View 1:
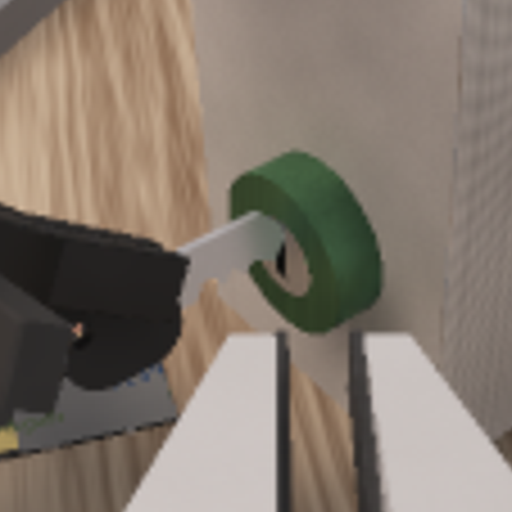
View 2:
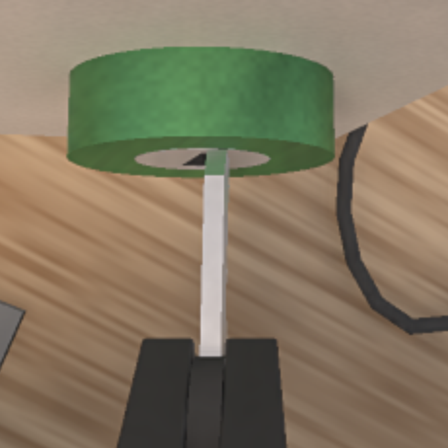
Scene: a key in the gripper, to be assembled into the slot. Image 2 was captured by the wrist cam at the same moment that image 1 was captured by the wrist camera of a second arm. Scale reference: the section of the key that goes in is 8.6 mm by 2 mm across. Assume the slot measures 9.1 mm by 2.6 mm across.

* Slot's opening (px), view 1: [281, 255]
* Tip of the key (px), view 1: [279, 228]
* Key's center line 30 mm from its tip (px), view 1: [116, 312]
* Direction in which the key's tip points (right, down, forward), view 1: [0.80, -0.41, 0.43]
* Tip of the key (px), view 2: [217, 152]
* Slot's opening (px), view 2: [202, 159]
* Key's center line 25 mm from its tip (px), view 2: [212, 401]
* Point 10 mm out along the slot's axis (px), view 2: [201, 251]
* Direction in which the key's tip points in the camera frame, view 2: [0.00, -0.97, 0.23]
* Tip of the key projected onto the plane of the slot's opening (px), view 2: [217, 150]
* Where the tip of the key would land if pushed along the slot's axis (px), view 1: [280, 228]
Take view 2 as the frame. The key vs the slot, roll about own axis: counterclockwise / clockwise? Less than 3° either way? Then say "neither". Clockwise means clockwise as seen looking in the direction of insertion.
Counterclockwise
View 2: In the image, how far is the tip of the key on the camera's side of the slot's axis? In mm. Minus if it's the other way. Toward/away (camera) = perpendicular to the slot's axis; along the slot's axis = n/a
+5.6
